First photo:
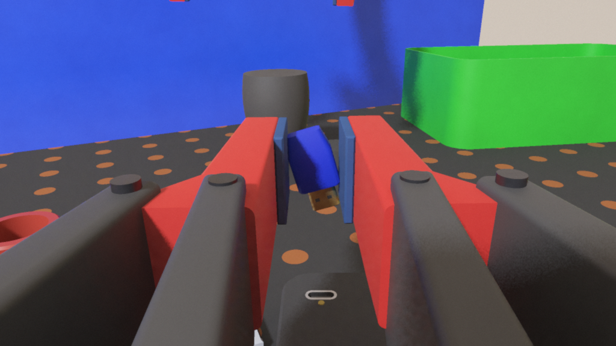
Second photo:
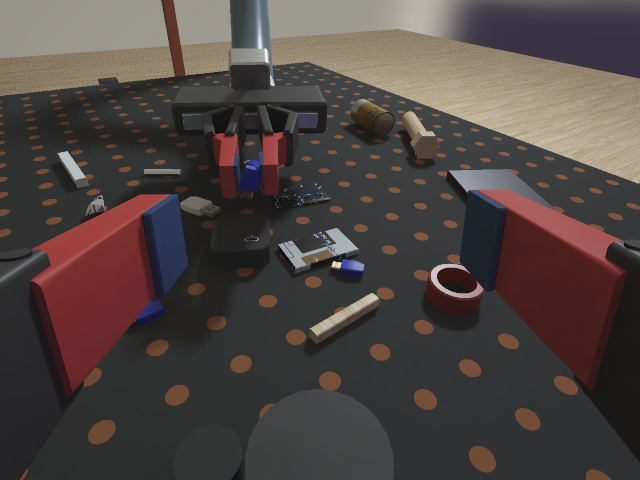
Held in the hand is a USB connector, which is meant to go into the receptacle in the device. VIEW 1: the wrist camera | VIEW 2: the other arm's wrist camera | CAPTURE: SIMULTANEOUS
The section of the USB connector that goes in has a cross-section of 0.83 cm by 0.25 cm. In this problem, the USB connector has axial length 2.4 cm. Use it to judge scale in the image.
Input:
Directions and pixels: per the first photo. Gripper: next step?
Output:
Swing the USB connector's rear end 16 degrees right, pivoting on its tip. Shift the USB connector 2 mm left and 3 mm farther from the camera. Then slide it straight in.
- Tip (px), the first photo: (326, 206)
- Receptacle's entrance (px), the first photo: (321, 294)
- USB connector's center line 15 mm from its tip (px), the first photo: (312, 161)
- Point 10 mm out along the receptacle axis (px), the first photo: (320, 269)
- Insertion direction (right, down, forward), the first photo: [0.01, 0.93, 0.36]
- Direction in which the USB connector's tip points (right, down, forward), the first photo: [0.29, 0.90, 0.33]
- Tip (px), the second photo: (246, 197)
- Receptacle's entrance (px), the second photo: (251, 239)
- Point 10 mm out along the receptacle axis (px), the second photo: (250, 228)
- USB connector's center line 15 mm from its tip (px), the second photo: (250, 179)
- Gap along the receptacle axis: 35 mm
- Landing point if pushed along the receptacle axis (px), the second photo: (249, 236)
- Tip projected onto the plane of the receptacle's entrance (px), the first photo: (326, 301)
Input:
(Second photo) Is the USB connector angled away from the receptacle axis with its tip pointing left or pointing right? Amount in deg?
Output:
16 degrees left
